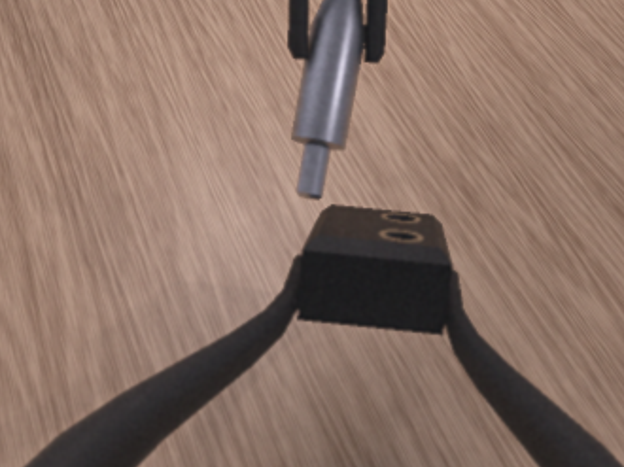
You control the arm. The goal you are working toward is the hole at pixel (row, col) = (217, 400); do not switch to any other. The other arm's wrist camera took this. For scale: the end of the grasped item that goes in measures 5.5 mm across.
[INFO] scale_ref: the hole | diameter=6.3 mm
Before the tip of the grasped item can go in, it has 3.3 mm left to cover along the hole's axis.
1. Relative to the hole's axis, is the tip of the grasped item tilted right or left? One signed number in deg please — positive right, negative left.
-5
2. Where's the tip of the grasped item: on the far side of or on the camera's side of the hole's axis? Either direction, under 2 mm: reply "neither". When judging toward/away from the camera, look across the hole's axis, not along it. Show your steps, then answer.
Tip at x=308, y=198, hole at x=400, y=217
Gap along the axis ≈ 3.3 mm
Pushed straight in, it lands at x=307, y=214
Its miss has a component of 5.6 px towards the camera
Scale that way ≈ 1.06 px/mm
Offset = 5.6 / 1.06 = 5.3 mm
=> Camera's side
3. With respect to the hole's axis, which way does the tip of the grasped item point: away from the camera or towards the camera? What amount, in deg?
16° towards
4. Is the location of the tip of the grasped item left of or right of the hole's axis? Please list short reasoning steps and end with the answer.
Tip at x=308, y=198, hole at x=400, y=217
Gap along the axis ≈ 3.3 mm
Pushed straight in, it lands at x=307, y=214
Its miss has a component of 93.2 px left
Scale that way ≈ 4.86 px/mm
Offset = 93.2 / 4.86 = 19.2 mm
=> Left
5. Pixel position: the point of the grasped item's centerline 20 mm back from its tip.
x=326, y=98
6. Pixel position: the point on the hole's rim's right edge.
x=415, y=219
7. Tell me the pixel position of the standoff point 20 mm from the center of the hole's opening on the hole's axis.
x=411, y=119
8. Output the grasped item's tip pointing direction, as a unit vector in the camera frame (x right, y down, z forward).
[-0.18, 0.98, 0.06]
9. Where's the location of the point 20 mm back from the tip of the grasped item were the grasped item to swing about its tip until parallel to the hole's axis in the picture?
x=315, y=94
